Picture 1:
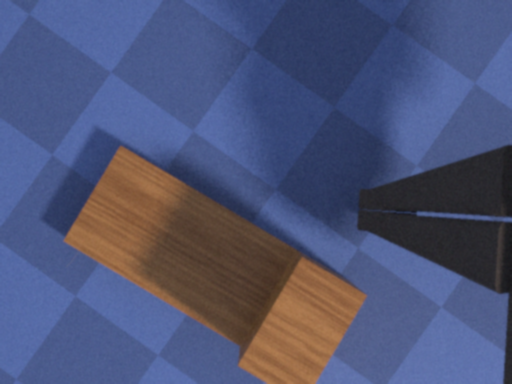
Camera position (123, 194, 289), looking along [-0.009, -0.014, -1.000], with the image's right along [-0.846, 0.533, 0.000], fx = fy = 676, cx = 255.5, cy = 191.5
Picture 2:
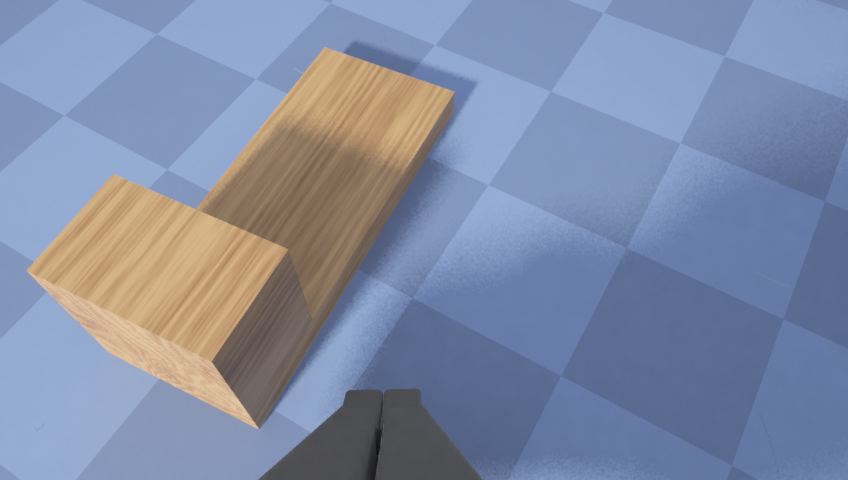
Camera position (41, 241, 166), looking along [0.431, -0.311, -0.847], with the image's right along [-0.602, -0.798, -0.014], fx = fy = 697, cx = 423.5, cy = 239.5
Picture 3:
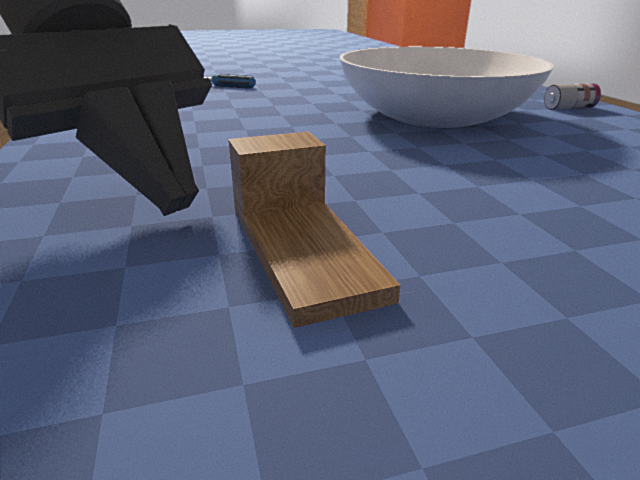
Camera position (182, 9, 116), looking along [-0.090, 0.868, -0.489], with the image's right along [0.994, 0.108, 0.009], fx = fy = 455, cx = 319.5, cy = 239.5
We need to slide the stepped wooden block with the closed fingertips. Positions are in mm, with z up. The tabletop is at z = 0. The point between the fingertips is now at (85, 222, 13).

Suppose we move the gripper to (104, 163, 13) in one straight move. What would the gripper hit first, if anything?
Nothing

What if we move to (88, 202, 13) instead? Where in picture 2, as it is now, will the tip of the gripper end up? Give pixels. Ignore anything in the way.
(446, 365)
